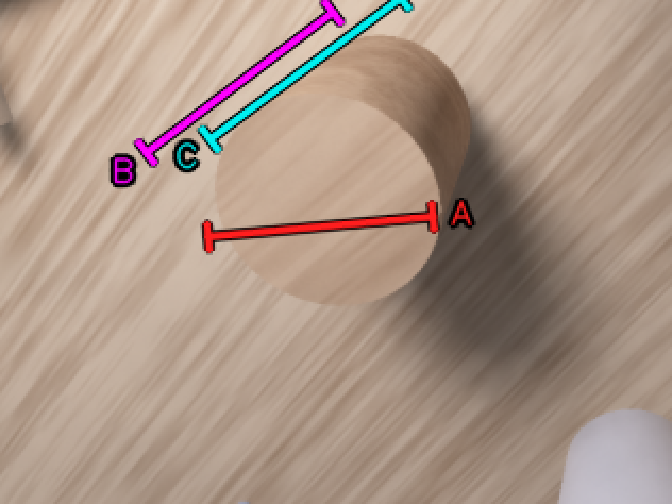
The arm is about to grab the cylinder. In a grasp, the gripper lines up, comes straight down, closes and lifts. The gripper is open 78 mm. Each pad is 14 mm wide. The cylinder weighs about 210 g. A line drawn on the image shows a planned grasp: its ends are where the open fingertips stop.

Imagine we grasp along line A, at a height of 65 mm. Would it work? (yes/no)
no
